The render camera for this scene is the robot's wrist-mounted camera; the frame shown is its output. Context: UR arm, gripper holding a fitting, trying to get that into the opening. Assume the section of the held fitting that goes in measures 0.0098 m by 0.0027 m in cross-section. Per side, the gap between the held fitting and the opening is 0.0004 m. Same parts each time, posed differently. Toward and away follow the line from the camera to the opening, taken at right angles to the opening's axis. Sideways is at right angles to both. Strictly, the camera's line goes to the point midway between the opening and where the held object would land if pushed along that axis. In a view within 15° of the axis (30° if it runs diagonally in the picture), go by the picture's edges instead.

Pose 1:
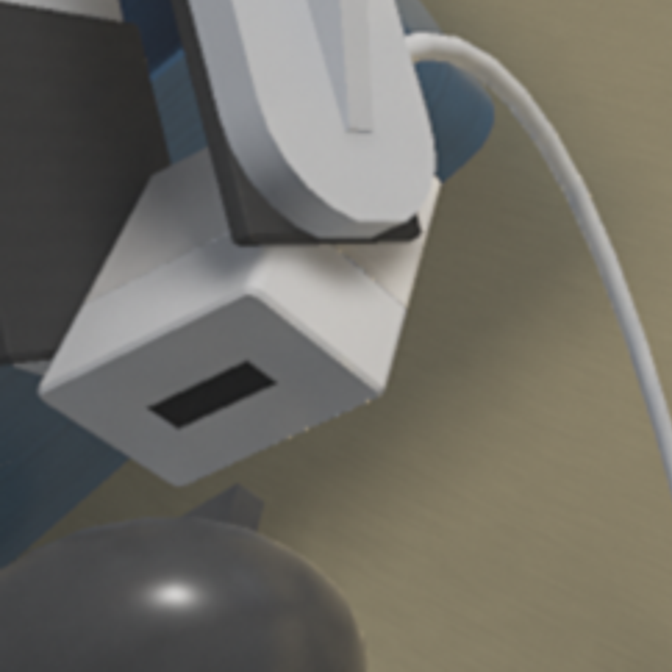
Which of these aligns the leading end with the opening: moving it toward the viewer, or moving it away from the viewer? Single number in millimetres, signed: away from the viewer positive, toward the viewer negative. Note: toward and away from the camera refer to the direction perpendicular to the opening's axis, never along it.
0

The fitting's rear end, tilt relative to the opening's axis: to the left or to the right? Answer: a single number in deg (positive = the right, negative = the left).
+3

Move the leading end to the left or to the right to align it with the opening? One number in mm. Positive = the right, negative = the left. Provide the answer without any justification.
-3

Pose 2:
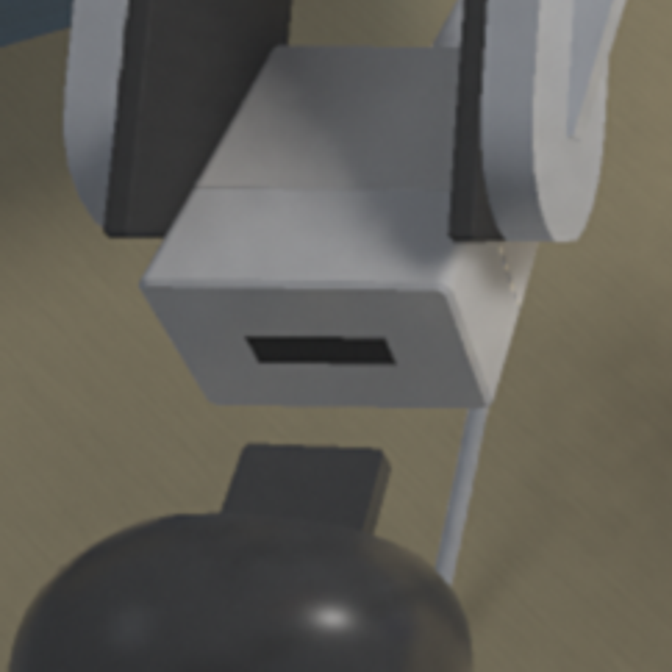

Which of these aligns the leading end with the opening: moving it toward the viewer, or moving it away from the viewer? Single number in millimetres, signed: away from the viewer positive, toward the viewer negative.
0

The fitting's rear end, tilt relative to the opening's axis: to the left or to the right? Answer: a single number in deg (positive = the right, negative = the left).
+4

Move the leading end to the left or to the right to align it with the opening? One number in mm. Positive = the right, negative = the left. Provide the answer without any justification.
-3

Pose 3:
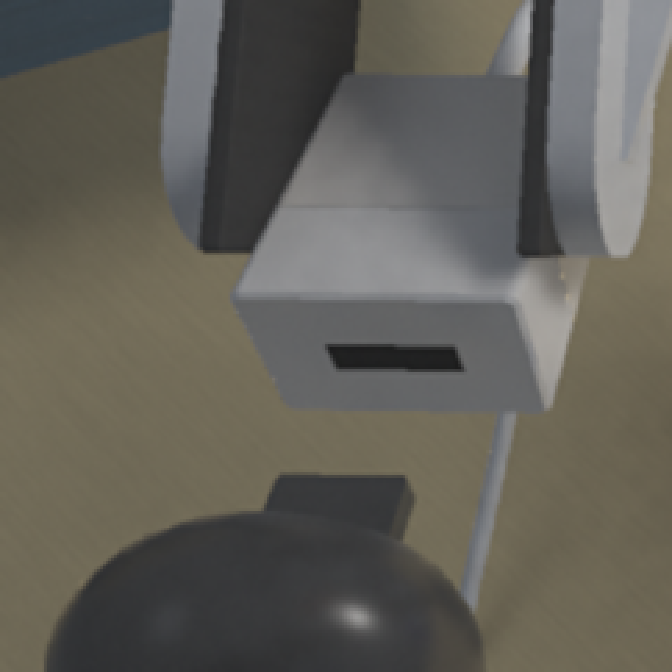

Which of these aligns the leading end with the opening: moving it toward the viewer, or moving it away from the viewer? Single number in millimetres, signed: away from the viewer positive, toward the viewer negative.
0

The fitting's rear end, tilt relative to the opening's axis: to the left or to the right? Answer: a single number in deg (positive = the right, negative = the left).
0

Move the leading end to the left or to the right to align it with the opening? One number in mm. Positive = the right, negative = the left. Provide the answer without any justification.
0

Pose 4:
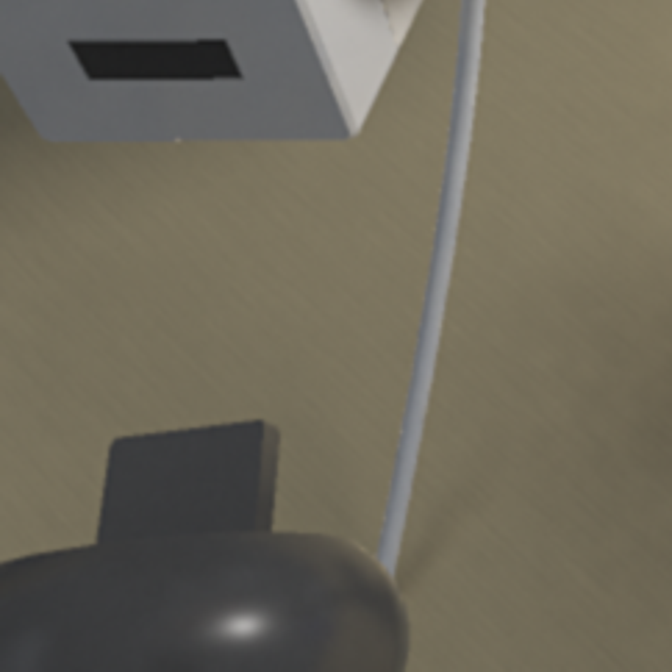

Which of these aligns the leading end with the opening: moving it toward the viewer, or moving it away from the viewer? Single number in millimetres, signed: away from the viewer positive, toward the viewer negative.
-13

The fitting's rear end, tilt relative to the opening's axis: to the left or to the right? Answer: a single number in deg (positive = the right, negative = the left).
+20

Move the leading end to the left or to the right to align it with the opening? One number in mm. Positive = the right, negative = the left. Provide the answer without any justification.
-14

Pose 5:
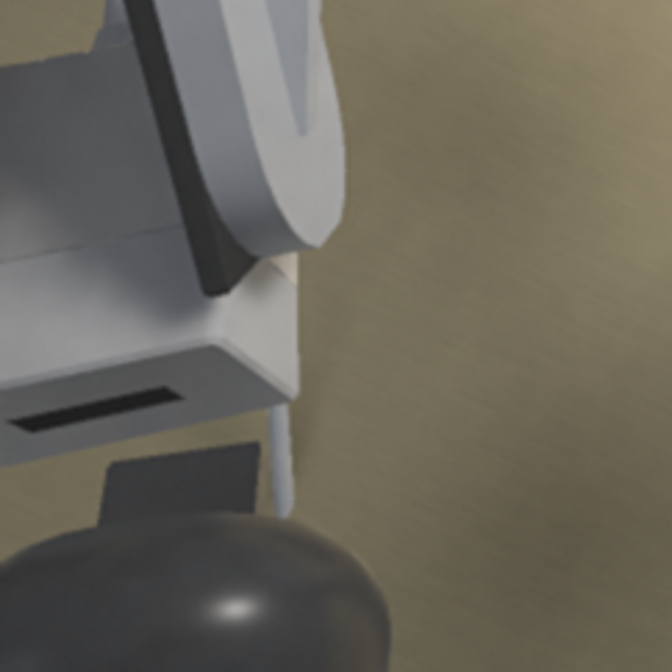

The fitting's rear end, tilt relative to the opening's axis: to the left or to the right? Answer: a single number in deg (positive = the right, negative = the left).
-5

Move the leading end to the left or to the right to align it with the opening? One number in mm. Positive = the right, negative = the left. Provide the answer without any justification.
-6

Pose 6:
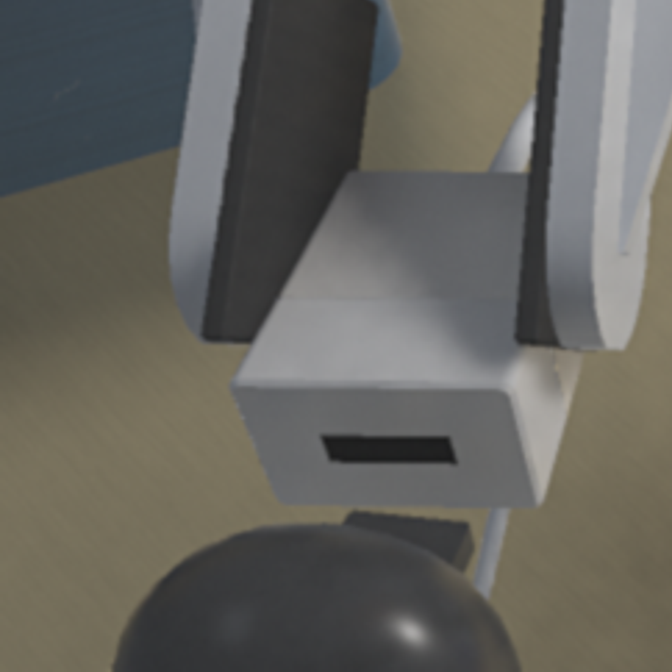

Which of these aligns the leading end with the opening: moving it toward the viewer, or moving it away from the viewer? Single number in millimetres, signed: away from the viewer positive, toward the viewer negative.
+2

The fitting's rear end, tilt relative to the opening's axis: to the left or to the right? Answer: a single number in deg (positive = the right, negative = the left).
-7

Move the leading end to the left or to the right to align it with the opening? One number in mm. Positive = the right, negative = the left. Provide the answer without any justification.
-4

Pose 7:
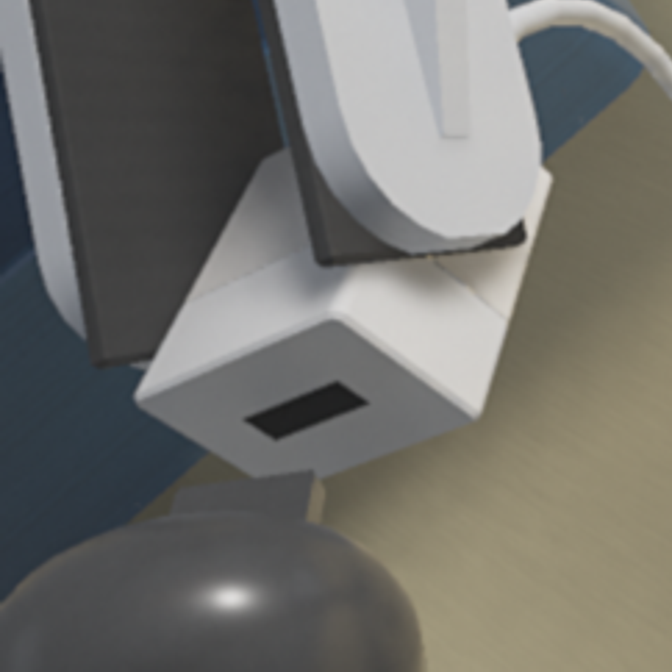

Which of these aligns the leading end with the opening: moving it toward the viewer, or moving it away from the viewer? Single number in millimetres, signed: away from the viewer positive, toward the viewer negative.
-1

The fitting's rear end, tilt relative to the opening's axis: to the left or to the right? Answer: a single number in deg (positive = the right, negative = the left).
+9

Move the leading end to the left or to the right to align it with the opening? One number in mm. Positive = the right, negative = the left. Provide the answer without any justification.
+1

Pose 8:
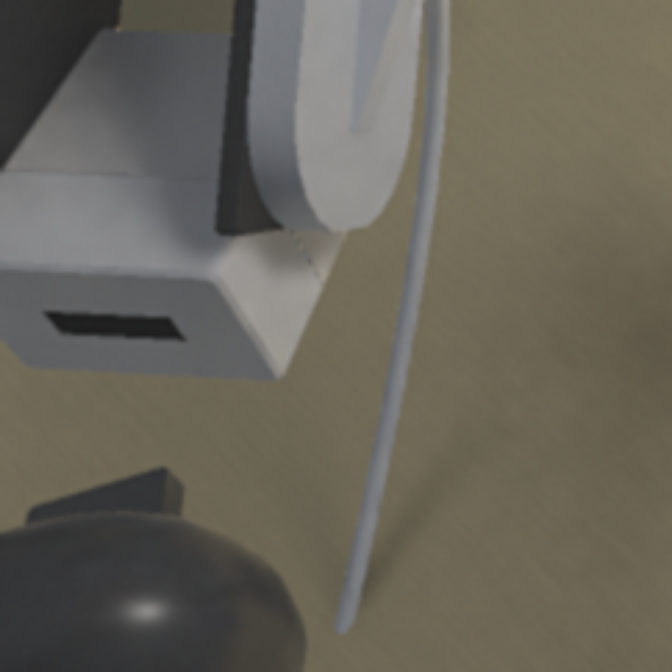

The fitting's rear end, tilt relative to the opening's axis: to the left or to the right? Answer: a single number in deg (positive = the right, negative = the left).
+15

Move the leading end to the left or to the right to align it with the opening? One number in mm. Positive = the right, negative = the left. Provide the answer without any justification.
-5
